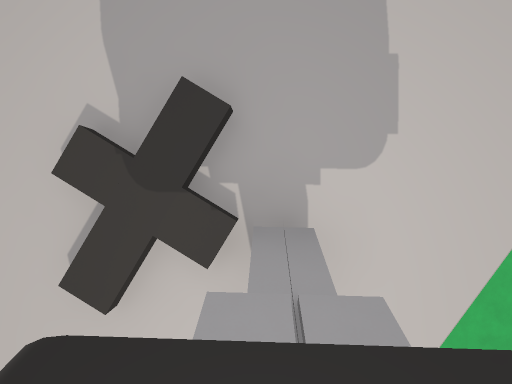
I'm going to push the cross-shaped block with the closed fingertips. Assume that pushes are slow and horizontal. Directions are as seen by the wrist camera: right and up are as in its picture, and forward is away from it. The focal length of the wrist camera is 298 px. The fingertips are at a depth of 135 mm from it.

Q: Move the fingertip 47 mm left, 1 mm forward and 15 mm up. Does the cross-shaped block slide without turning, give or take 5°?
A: Yes

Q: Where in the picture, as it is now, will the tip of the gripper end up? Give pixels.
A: (180, 215)
